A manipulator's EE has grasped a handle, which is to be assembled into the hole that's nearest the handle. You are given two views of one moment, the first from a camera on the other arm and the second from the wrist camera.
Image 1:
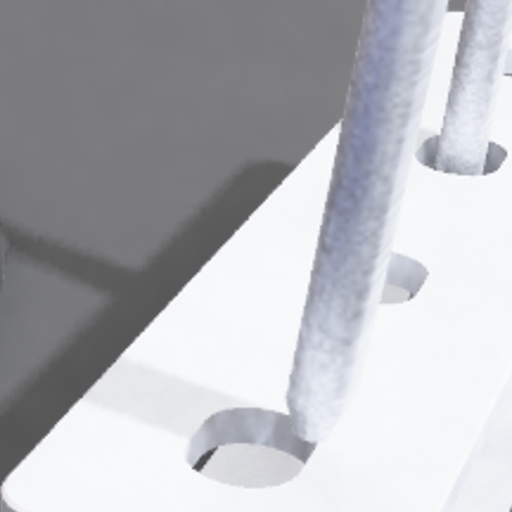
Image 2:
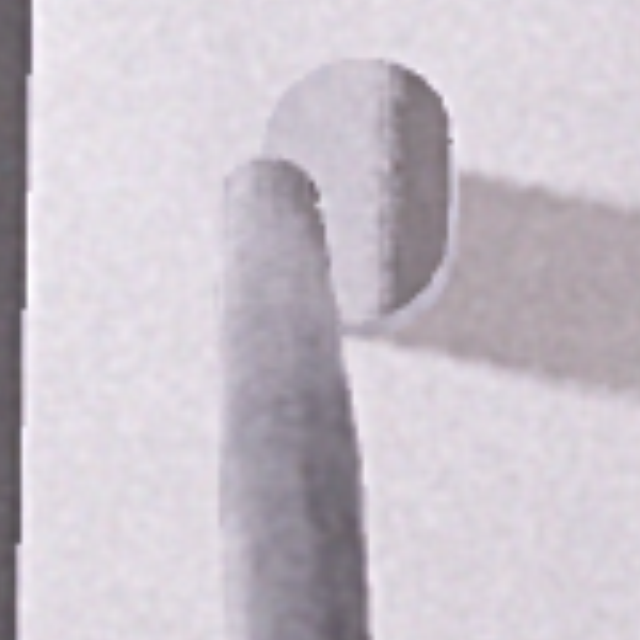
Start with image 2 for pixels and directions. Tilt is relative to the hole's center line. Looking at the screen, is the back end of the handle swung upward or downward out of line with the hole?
downward
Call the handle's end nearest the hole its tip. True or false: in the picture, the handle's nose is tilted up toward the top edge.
True
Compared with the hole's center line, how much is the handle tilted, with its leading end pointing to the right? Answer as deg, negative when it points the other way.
2.0
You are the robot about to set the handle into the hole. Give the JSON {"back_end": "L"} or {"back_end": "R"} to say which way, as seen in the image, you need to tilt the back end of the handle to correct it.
{"back_end": "R"}
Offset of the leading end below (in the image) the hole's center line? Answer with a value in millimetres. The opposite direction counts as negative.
1.8
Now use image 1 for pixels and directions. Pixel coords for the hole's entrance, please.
[251, 446]
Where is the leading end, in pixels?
[315, 427]
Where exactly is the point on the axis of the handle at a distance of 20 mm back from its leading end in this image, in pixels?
[355, 241]
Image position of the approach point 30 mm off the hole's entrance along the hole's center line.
[292, 165]
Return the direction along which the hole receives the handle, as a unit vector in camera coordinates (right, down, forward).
[-0.05, 0.84, 0.54]
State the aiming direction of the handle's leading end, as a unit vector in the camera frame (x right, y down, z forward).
[-0.10, 0.85, 0.51]
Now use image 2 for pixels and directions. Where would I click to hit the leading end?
[265, 235]
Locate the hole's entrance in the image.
[359, 199]
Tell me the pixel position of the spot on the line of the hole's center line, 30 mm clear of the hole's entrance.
[409, 309]
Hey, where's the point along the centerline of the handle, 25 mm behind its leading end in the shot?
[276, 352]
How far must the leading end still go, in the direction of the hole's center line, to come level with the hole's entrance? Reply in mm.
2.9 mm
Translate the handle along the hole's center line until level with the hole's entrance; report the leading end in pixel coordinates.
[262, 225]
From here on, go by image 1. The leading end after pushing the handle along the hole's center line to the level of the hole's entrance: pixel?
[311, 452]
